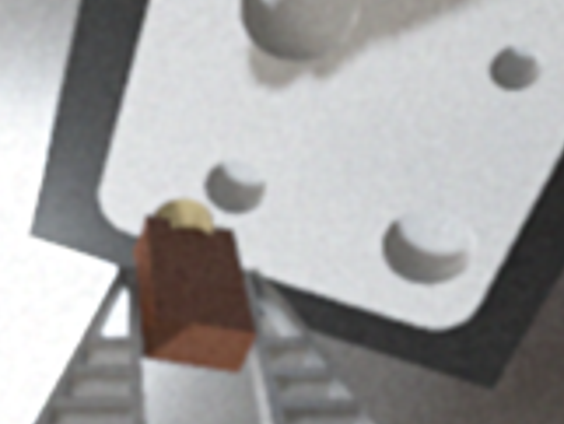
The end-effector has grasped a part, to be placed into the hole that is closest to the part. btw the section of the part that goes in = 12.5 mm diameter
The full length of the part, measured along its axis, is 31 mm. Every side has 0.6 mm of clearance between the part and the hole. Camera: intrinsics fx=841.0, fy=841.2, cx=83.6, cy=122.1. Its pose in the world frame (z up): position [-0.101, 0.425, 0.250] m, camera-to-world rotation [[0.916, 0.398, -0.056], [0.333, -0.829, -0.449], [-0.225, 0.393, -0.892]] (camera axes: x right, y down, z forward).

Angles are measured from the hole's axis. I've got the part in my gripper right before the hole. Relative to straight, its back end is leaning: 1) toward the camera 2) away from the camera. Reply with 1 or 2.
2
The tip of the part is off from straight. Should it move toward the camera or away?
away
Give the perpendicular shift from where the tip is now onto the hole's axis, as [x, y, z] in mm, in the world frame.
[10.0, -1.5, 0.0]
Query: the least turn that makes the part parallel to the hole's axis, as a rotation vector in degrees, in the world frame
[-5, -15, 0]
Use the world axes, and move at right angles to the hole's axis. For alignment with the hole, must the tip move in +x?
yes
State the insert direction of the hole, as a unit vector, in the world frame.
[0.00, 0.00, -1.00]
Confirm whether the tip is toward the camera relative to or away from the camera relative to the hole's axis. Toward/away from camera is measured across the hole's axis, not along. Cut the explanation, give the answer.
toward
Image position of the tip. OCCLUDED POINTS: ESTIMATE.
(181, 221)
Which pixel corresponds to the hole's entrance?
(234, 187)
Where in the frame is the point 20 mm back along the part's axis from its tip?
(191, 296)
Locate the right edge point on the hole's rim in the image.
(265, 193)
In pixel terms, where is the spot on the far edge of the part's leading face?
(176, 244)
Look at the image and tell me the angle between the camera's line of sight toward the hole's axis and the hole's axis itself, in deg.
27.7
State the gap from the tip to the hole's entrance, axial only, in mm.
25.4
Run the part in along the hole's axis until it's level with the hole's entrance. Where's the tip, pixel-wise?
(195, 164)
